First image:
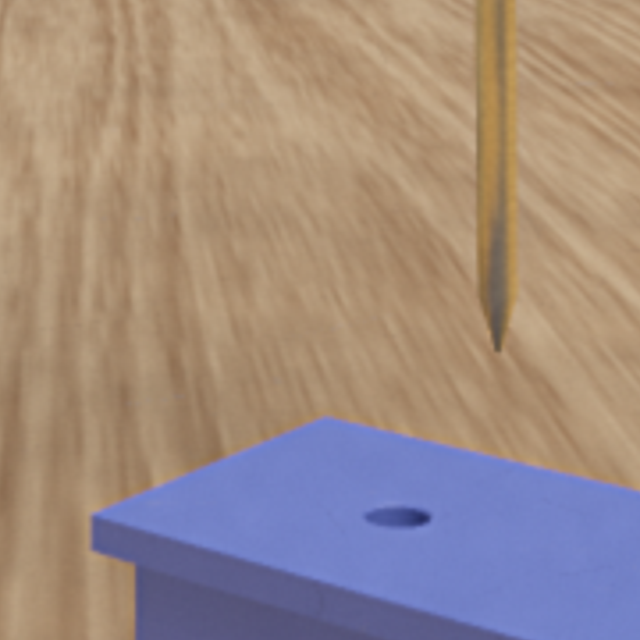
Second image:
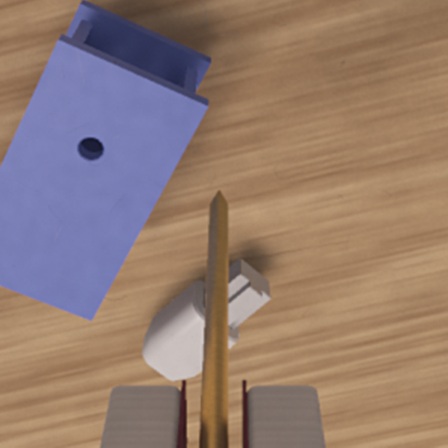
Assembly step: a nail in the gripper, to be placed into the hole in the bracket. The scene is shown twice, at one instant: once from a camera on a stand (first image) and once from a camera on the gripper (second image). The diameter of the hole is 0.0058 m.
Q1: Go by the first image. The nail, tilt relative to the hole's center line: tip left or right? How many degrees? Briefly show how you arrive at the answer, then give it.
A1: Tip at (498, 352)
30 mm back along its center line: (495, 53)
If it were straight, that would be at (508, 53)
The difference has a component of 12.9 px left
At about 10.37 px/mm, that's 12.9 / 10.37 = 1.2 mm
Its rear end leans asin(1.2 / 30) = 2° that way, so its tip points right
So: Right, 2 degrees
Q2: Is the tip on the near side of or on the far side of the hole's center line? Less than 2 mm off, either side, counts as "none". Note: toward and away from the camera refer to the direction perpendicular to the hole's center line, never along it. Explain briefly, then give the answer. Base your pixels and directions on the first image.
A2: The first image: tip at (498, 352), hole at (398, 515)
The second image: tip at (219, 191), hole at (90, 149)
Let g be the gap along the axis, d the offset away from the first image's camera, and s the offset to the right in the first image
s ≈ 8.9 mm
In the first image it looks 16.4 mm out along the axis: 0.94 g + 0.35 d - 0.01 s = 16.4
In the second image it looks 29.3 mm across the axis (right is positive): 0.9 d + 0.44 s = 29.3
Solving: g = 7.0 mm, d = 28.2 mm
So: Far side
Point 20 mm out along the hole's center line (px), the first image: (403, 296)
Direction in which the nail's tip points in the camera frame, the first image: [0.02, 0.98, 0.20]
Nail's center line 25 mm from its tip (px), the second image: (217, 265)
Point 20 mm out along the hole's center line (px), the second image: (72, 202)
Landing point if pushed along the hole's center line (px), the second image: (219, 173)
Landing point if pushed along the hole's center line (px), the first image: (495, 420)
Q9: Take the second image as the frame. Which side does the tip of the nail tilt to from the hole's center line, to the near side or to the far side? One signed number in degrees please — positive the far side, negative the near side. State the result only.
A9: 2
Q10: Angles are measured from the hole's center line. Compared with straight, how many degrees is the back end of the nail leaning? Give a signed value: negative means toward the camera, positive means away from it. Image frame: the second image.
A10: -2°
